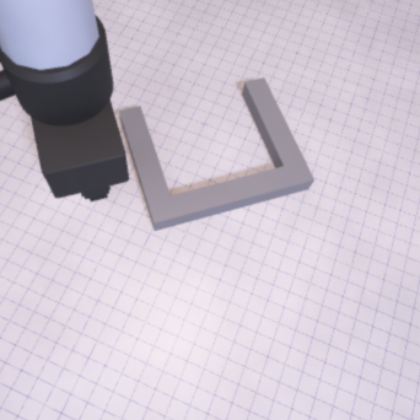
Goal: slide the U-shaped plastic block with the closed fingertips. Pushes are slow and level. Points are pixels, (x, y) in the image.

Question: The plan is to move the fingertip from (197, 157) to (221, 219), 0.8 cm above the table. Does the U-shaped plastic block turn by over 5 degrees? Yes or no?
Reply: Yes
